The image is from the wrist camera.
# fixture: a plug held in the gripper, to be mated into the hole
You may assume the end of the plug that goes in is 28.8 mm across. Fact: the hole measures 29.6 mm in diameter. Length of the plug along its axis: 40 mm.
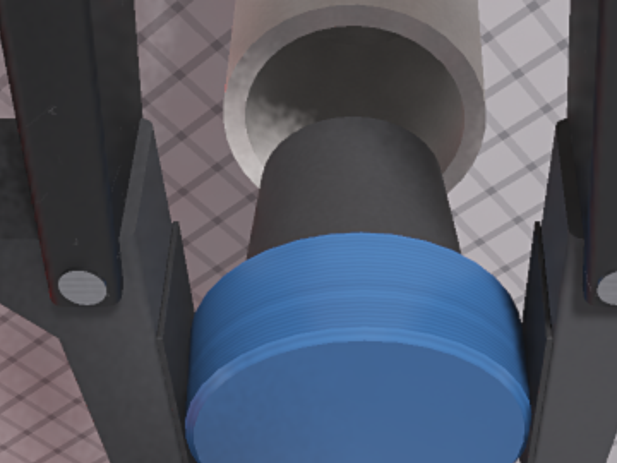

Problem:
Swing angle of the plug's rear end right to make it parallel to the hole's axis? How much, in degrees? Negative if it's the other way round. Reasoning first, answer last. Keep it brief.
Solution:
Leading end at (352, 186)
30 mm back along its center line: (357, 370)
If it were straight, that would be at (348, 355)
The difference has a component of 9.6 px right
At about 8.37 px/mm, that's 9.6 / 8.37 = 1.1 mm
Its rear end leans asin(1.1 / 30) = 2° that way, so its leading end points left
Answer: -2
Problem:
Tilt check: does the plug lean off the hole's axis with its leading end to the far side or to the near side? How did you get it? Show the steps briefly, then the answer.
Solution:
If it were straight, the plug would be seen about 40° from end-on
It's seen about 45° from end-on
Its rear end leans 45 - 40 = 5° to the far side, so its leading end points to the near side
Answer: near side
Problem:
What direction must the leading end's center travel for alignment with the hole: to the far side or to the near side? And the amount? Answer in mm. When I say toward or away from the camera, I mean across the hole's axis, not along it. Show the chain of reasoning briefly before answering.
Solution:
Leading end at (352, 186), hole at (354, 124)
Gap along the axis ≈ 9.5 mm
Pushed straight in, it lands at (353, 140)
Its miss has a component of 16.6 px to the far side
Scale that way ≈ 6.08 px/mm
Offset = 16.6 / 6.08 = 2.7 mm
Answer: 2.7 mm to the near side
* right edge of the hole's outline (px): (464, 127)
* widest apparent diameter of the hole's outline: 219 px
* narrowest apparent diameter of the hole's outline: 182 px
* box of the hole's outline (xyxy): [245, 26, 464, 208]
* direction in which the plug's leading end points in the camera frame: [-0.03, -0.87, 0.50]
